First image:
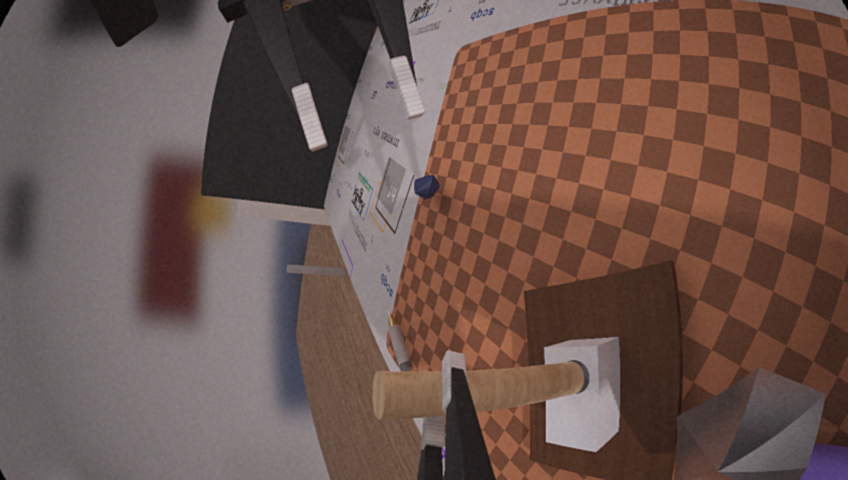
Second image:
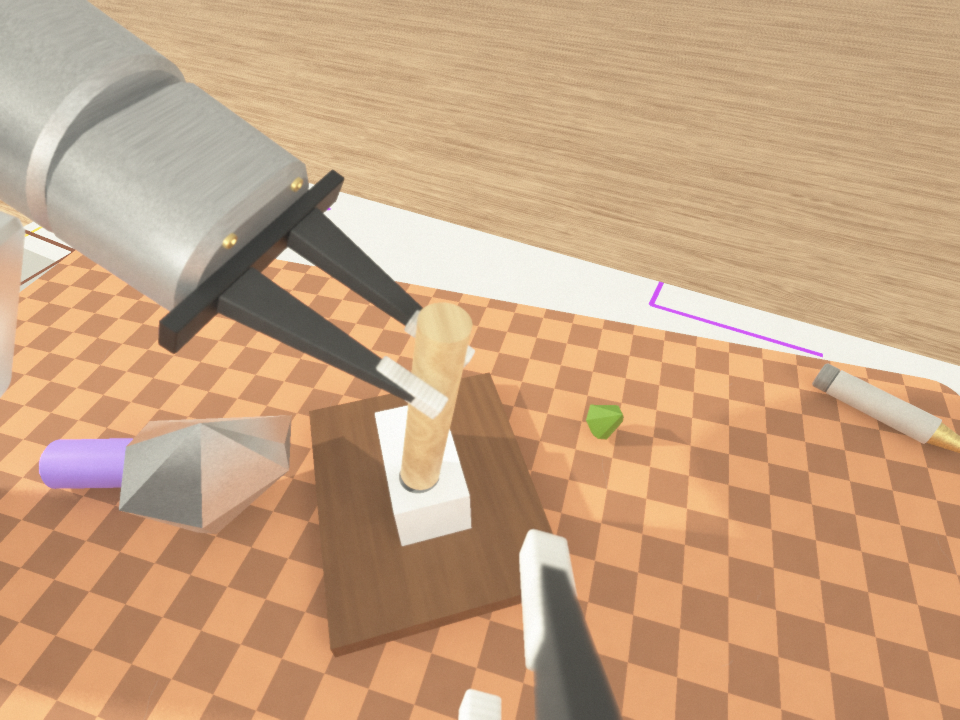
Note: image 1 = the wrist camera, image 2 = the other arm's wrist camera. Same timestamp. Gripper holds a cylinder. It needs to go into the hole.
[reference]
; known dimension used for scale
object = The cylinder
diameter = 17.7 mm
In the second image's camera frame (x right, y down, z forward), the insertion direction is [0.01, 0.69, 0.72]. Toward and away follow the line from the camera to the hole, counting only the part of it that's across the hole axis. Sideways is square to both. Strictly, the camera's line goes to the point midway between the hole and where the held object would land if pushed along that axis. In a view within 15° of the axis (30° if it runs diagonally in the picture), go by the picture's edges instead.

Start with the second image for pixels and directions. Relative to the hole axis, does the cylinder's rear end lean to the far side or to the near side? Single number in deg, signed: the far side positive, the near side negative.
-6

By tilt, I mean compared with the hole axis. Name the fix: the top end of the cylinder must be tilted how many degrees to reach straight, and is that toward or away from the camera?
6 degrees away from the camera

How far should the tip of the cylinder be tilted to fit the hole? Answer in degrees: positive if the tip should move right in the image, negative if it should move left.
+9°

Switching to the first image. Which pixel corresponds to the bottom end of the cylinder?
[570, 378]

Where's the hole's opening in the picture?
[574, 377]

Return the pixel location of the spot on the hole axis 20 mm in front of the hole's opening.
[553, 386]

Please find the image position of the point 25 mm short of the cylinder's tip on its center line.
[536, 384]

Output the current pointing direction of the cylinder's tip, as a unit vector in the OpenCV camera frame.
[0.92, 0.15, 0.37]

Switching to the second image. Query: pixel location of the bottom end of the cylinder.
[420, 471]

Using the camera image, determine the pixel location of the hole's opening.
[419, 475]

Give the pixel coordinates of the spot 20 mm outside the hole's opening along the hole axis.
[415, 449]

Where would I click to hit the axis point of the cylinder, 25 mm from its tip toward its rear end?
[425, 442]

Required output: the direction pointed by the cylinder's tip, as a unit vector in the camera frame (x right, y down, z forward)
[-0.16, 0.63, 0.76]

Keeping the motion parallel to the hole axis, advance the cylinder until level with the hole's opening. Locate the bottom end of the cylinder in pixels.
[420, 475]

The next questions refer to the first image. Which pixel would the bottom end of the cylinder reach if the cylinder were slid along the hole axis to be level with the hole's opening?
[573, 376]
